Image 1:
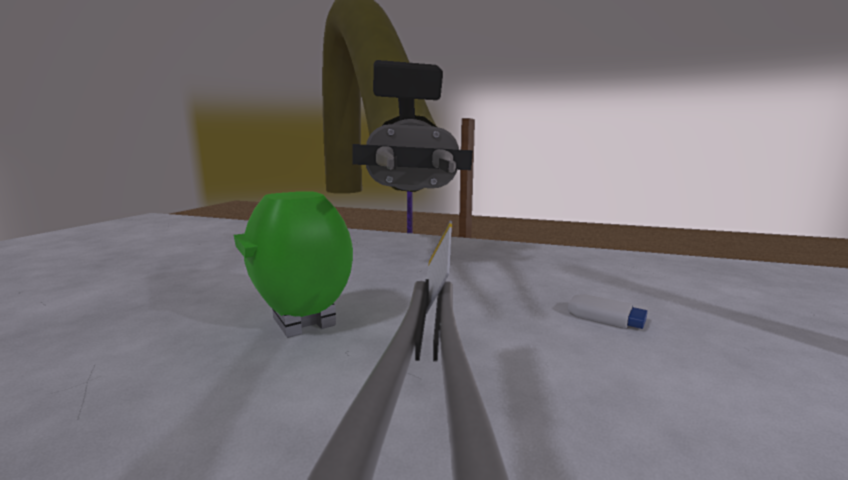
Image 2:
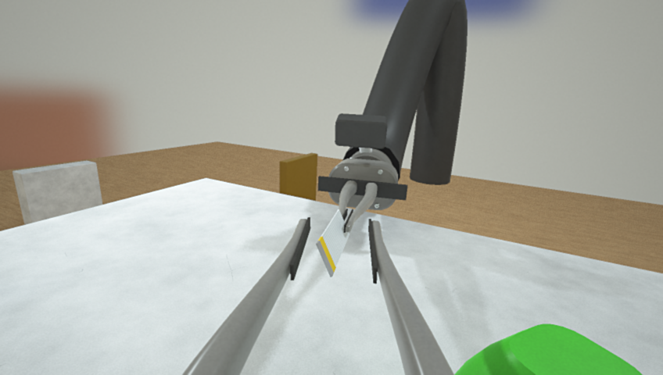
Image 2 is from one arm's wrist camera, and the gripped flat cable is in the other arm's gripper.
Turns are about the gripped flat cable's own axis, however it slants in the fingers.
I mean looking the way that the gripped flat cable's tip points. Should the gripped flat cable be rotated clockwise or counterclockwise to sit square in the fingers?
Counterclockwise
